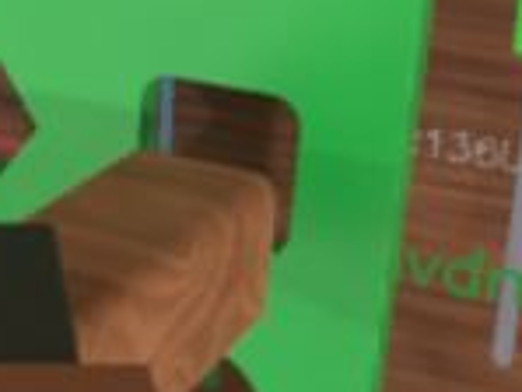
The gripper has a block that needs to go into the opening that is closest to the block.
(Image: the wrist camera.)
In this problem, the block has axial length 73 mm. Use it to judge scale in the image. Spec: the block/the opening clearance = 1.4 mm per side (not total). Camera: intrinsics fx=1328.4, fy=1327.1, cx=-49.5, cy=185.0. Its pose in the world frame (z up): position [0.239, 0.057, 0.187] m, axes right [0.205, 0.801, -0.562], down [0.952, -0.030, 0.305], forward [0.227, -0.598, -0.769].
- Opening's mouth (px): (214, 165)
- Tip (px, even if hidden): (195, 234)
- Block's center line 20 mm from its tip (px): (121, 293)
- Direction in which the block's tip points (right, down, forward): [0.56, -0.30, 0.77]
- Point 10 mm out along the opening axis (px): (182, 188)
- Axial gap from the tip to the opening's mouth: 17 mm
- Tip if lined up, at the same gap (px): (159, 205)
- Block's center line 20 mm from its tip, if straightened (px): (121, 293)
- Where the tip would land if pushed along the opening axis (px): (248, 192)
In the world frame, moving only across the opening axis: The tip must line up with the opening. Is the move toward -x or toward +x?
-x
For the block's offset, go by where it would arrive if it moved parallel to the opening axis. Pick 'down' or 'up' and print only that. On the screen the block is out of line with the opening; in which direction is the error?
down
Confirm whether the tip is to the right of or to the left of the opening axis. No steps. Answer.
Right
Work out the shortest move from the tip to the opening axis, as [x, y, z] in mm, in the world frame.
[-4.0, -4.4, 0.0]
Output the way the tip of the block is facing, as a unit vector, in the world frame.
[0.00, 0.00, -1.00]
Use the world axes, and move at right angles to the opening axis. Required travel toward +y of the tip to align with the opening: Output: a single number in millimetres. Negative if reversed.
-4
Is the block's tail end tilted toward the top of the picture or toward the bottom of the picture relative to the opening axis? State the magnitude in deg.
0°
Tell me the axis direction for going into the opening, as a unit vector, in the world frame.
[0.00, 0.00, -1.00]
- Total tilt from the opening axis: 0°
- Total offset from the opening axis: 6 mm
